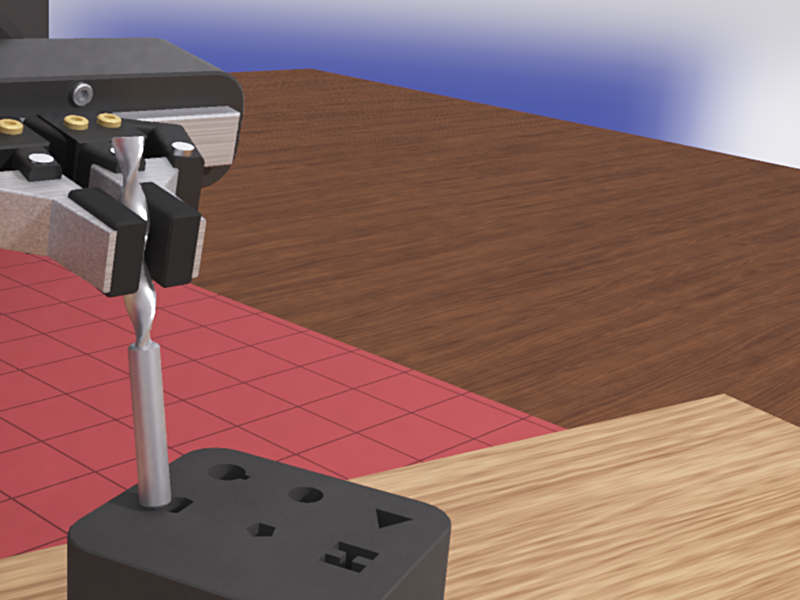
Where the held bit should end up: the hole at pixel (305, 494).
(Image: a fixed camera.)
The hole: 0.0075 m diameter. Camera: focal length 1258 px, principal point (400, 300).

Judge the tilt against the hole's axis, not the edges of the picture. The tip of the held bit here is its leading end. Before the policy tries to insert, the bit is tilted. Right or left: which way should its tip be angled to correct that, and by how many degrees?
Left, 6.2 degrees
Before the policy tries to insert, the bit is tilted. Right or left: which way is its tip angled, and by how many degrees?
Right, 6.2 degrees
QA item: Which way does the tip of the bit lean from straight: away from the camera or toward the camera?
The tip leans 7.6° toward the camera.
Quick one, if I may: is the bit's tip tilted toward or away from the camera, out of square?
Toward
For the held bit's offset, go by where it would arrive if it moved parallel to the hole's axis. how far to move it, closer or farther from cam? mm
farther, 7.7 mm
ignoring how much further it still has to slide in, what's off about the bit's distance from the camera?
it's too close
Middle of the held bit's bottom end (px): (155, 504)
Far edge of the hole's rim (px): (305, 486)
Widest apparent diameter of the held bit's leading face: 25 px
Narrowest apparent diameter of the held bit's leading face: 8 px
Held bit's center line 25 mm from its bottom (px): (146, 382)
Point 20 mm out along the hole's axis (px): (311, 405)
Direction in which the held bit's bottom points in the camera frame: [0.04, 0.98, 0.18]
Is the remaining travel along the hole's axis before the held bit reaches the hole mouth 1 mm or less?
Yes
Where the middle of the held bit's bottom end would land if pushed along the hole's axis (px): (155, 507)
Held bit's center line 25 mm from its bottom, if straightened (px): (159, 387)
